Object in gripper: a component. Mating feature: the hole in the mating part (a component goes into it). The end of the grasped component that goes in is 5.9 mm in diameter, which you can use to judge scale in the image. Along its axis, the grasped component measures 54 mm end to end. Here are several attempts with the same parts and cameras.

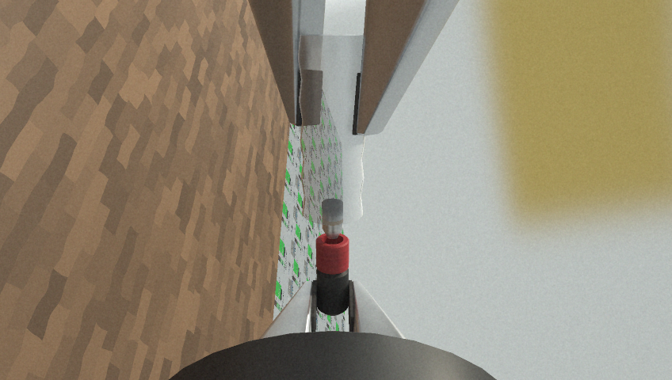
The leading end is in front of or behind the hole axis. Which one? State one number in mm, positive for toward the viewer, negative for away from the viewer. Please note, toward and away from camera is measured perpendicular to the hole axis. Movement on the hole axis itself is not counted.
0.0

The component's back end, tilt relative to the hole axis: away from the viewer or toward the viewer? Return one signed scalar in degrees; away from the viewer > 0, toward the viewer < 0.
0

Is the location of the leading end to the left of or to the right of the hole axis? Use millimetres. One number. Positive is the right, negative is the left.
0.0
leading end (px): [332, 236]
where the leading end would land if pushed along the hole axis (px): [332, 239]

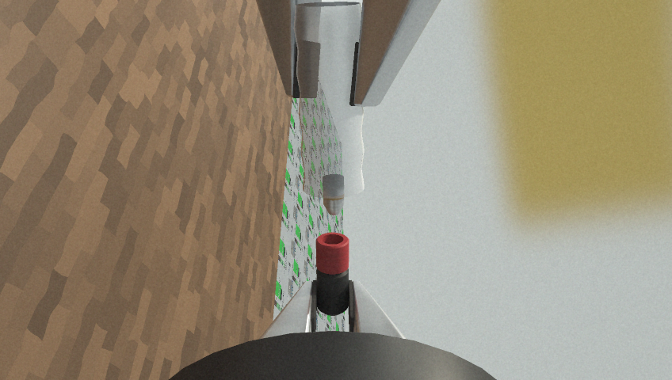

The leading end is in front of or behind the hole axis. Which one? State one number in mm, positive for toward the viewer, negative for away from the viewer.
-1.1

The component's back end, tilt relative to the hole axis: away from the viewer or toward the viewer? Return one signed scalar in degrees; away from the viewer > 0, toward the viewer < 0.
1

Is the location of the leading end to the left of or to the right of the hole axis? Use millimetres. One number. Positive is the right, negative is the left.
0.5
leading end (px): [334, 213]
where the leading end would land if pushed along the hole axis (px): [334, 237]

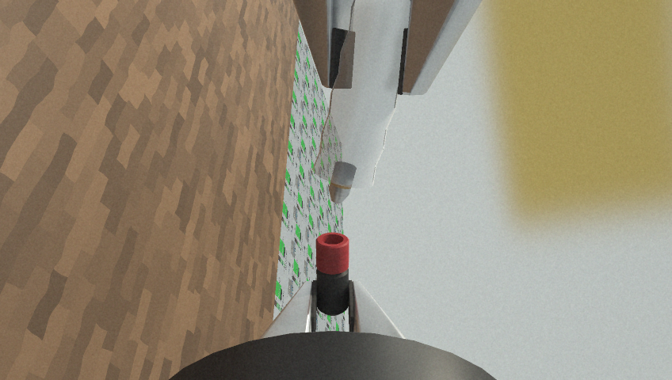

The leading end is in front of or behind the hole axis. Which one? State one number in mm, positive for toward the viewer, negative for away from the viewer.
-0.4

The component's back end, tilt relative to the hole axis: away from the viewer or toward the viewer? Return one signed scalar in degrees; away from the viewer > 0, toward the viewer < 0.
0

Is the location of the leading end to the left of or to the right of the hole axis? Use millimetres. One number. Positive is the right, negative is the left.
1.1
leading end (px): [336, 201]
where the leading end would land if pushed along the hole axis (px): [336, 238]

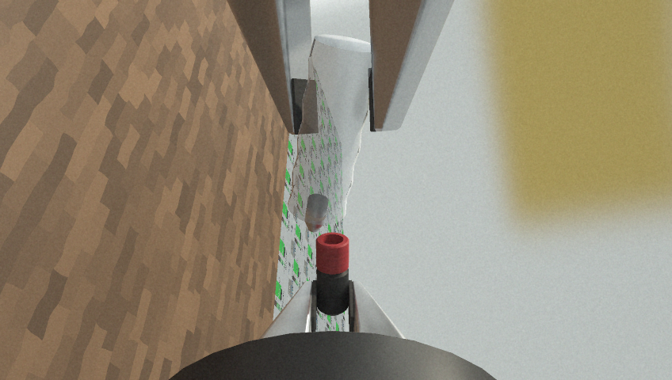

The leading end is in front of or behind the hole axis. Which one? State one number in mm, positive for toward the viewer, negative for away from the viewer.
-5.7

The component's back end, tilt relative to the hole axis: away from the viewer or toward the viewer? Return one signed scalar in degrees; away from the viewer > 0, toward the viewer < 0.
-9

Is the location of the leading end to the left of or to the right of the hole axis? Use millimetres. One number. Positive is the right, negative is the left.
-5.7
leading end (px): [313, 229]
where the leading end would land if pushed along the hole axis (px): [313, 230]

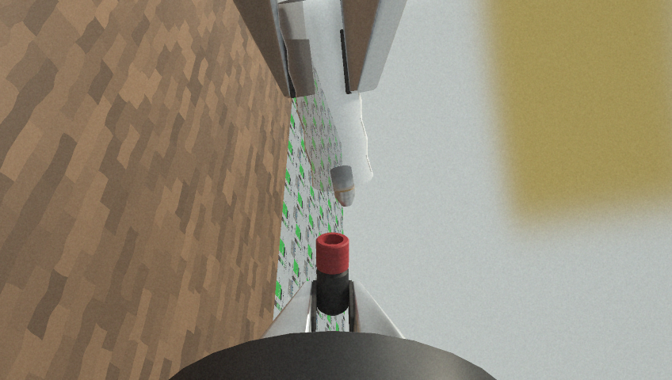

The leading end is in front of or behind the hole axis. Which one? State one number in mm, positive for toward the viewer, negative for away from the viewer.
-2.1

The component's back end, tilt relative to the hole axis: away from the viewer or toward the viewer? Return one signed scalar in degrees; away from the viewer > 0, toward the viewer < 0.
-1

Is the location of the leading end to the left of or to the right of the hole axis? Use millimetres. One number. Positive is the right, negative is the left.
4.1
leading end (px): [347, 204]
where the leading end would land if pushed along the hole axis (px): [346, 236]

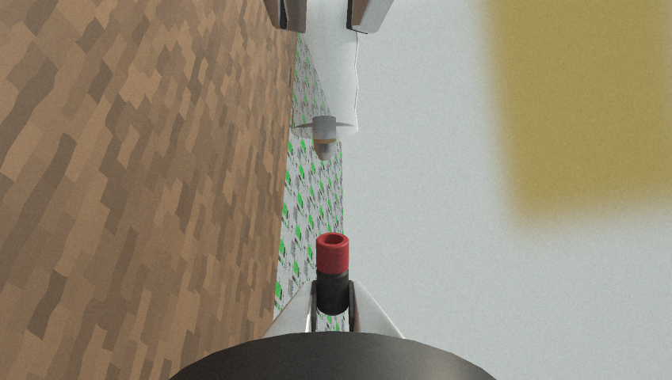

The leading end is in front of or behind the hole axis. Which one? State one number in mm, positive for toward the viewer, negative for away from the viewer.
3.0

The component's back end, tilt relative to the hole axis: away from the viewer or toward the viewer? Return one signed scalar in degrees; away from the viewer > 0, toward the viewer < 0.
-2

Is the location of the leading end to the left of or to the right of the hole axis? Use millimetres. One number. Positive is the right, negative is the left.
-1.9
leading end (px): [325, 158]
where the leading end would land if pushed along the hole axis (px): [325, 244]

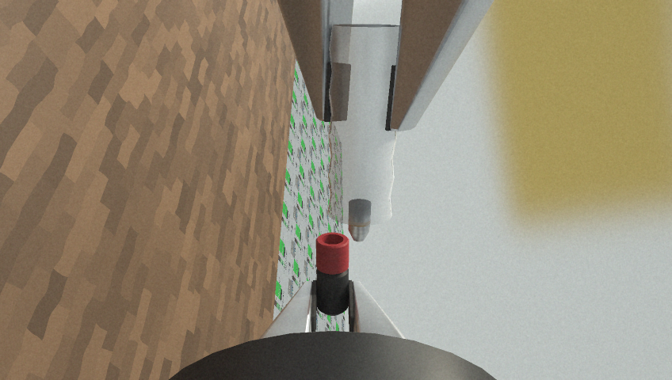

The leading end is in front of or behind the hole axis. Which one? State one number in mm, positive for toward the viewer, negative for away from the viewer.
5.6

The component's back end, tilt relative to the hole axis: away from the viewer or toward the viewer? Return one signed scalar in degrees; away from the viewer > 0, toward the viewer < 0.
2

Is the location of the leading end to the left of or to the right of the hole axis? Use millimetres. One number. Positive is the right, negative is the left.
7.3
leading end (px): [358, 239]
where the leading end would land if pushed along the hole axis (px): [358, 248]

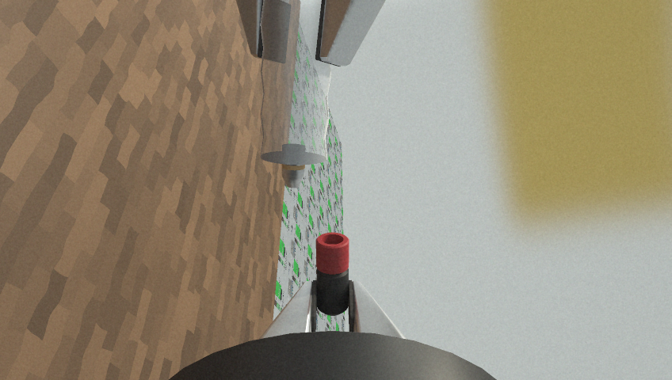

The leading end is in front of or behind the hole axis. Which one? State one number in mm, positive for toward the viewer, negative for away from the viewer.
5.3

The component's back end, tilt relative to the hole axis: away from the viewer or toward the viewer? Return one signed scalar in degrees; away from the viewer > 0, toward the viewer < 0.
5

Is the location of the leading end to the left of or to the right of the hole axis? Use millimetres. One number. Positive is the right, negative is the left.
-10.6
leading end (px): [292, 186]
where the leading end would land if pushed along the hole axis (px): [294, 248]
